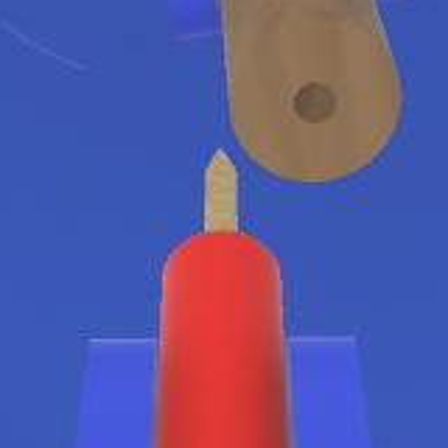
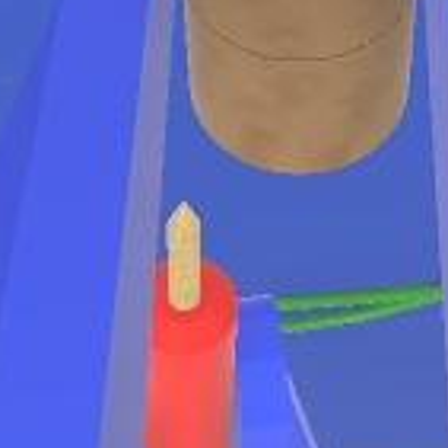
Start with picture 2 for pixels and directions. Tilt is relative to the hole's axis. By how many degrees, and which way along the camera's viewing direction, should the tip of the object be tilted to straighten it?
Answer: 6.0° away from the camera
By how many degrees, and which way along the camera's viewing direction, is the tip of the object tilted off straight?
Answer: 6.0° toward the camera
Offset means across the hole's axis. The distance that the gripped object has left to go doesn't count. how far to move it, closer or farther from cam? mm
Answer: farther, 2.1 mm
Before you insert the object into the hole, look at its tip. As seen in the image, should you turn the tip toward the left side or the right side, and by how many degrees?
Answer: The left side, 2.2 degrees
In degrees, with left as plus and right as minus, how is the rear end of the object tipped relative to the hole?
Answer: +2.2°
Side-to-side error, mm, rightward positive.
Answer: -8.7 mm
